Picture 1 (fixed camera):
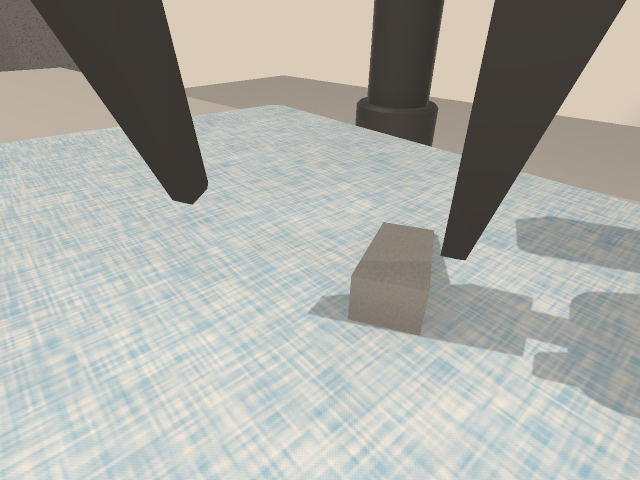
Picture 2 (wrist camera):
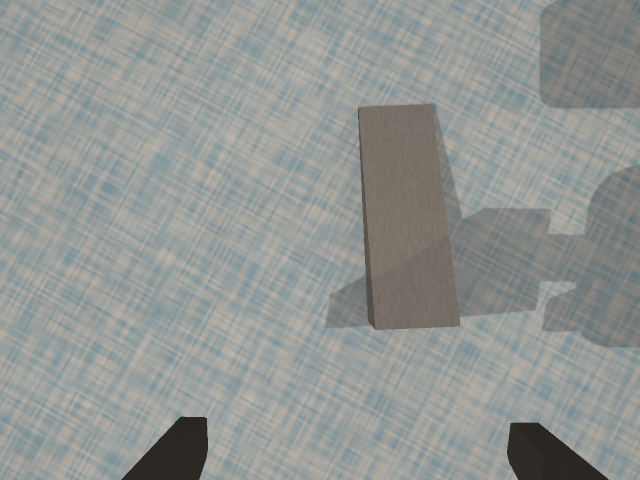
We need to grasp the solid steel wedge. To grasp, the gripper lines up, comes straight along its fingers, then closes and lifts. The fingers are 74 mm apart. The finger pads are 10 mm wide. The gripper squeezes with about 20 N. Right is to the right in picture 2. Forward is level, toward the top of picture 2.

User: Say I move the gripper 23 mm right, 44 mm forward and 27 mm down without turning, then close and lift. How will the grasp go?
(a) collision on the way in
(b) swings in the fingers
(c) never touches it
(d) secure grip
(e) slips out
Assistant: c
